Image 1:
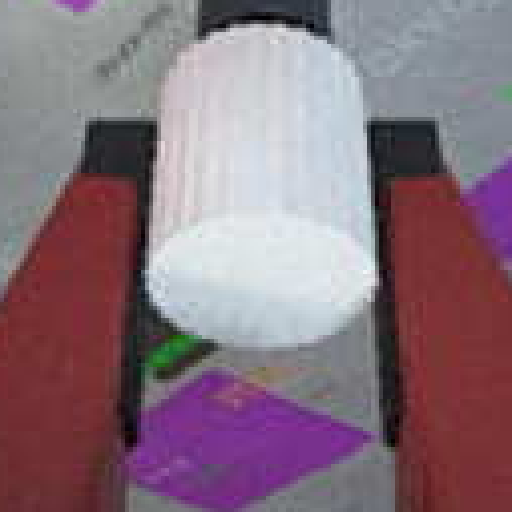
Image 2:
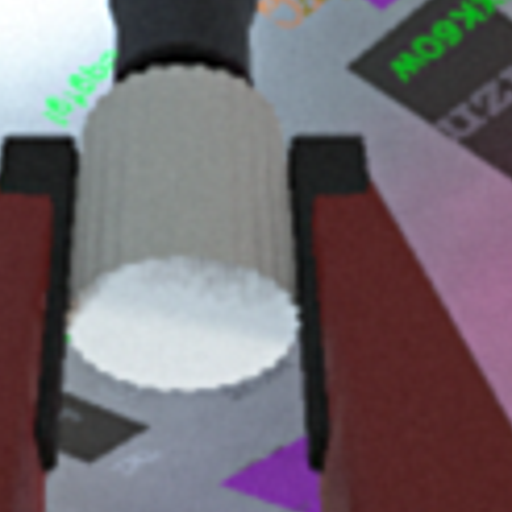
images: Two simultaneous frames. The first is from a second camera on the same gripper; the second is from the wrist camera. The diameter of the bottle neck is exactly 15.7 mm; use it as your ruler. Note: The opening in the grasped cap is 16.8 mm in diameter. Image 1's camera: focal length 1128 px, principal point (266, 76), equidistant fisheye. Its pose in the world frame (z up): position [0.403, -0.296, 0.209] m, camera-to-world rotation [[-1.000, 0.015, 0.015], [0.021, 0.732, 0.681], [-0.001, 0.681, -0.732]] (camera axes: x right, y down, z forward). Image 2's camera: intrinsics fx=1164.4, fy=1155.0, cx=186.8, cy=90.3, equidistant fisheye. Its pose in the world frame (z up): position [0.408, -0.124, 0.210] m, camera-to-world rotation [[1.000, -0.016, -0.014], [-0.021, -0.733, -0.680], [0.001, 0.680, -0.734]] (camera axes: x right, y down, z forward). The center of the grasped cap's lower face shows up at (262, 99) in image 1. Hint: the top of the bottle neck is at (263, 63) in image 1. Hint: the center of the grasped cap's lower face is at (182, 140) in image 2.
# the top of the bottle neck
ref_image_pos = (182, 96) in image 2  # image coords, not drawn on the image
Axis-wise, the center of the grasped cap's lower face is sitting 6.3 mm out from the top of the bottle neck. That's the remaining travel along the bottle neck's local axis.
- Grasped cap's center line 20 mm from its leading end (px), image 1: (261, 246)
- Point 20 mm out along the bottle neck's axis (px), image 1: (262, 199)
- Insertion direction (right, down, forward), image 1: [0.00, -0.68, 0.73]
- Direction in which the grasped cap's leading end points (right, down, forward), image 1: [0.00, -0.68, 0.73]
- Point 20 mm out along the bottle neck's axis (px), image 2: (181, 235)
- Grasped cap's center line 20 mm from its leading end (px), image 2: (182, 289)
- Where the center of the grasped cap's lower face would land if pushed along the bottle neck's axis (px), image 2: (182, 100)
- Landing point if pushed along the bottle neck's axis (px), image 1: (263, 60)
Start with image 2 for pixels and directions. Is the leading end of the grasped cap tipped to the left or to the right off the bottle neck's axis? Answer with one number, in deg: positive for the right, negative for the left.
-0.2
